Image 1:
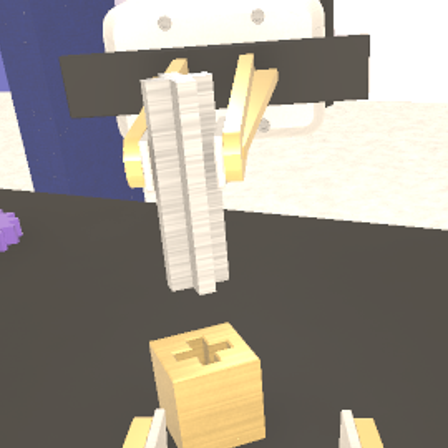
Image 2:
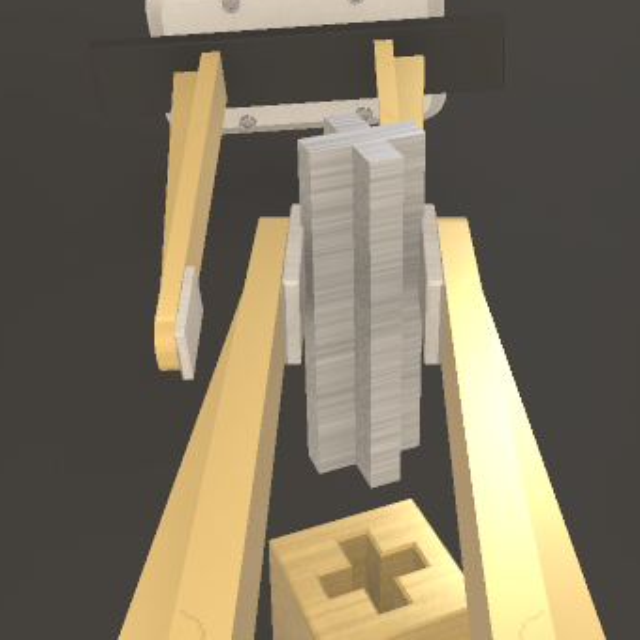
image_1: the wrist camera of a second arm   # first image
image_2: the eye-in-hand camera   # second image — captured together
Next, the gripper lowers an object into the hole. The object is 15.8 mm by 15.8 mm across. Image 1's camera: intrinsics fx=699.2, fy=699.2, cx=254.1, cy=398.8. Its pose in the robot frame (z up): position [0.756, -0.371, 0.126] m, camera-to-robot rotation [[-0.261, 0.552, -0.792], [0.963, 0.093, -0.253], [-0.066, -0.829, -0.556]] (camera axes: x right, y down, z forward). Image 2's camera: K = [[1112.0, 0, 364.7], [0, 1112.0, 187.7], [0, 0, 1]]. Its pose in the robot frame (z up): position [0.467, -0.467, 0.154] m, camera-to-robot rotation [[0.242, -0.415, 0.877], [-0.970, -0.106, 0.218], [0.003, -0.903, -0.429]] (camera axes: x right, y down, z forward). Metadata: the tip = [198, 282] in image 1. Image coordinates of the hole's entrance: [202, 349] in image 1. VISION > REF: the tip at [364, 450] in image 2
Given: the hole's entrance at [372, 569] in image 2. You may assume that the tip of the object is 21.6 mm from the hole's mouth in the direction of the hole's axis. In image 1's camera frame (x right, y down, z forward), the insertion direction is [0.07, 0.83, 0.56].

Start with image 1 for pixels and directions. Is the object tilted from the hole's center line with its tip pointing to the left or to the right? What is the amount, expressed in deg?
left, 1 degree
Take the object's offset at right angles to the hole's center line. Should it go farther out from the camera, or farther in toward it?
Farther out from the camera, 1.8 mm.
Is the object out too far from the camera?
No
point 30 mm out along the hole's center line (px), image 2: [374, 410]
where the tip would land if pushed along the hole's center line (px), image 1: [207, 352]
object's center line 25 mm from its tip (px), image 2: [363, 305]
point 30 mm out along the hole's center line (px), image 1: [190, 250]
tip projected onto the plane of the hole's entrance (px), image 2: [363, 561]
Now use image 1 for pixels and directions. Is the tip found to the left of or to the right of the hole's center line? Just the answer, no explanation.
right
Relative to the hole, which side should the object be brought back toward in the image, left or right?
Left
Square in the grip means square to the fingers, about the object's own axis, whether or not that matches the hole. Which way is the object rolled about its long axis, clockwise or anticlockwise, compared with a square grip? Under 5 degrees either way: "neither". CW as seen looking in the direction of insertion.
anticlockwise
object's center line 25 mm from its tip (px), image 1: [188, 188]
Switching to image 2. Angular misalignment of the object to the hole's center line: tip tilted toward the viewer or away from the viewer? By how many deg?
away, 1 degree
